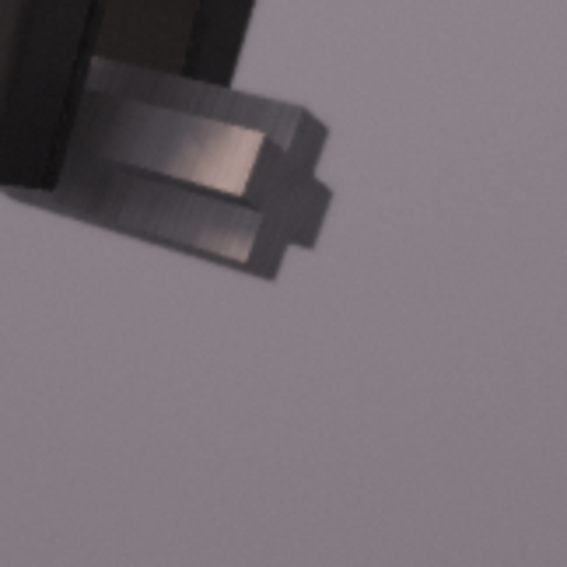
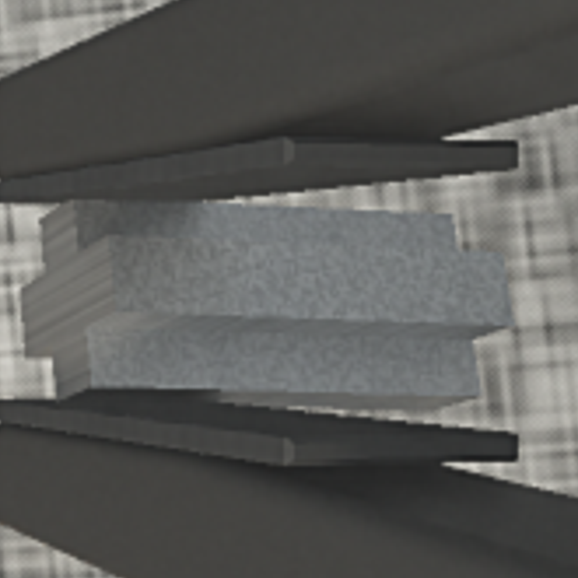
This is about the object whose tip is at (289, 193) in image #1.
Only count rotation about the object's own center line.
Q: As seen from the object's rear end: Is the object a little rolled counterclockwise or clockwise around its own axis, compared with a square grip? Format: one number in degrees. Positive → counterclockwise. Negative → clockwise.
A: 15

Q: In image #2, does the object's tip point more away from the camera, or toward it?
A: away

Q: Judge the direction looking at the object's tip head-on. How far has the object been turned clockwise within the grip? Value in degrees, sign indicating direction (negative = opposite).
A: 15

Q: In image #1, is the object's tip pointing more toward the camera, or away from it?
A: toward
